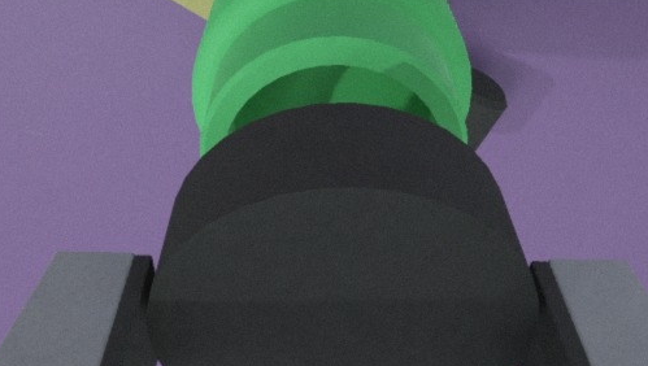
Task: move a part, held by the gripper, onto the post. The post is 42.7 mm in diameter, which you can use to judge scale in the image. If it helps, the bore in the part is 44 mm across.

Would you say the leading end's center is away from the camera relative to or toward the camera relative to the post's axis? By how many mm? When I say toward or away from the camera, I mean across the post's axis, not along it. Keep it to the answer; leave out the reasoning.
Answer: 3.3 mm away
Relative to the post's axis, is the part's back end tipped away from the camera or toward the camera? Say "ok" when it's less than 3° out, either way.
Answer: ok
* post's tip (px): (333, 166)
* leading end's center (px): (336, 247)
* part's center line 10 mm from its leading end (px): (339, 299)
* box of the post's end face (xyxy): [204, 45, 462, 258]
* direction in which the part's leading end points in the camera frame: [0.01, -0.67, 0.75]
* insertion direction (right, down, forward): [0.01, -0.67, 0.75]
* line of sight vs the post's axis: 35.6°
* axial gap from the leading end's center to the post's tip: 15.6 mm
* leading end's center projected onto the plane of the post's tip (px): (334, 182)
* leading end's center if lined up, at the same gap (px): (335, 230)
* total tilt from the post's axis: 0.2°
